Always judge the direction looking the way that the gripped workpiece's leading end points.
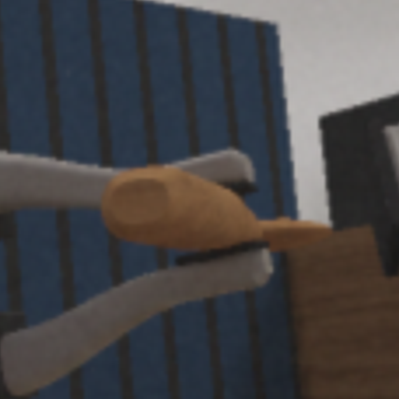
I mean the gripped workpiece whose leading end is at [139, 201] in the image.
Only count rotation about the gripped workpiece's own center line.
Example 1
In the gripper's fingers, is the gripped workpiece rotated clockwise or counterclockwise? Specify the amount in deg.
counterclockwise, 5°
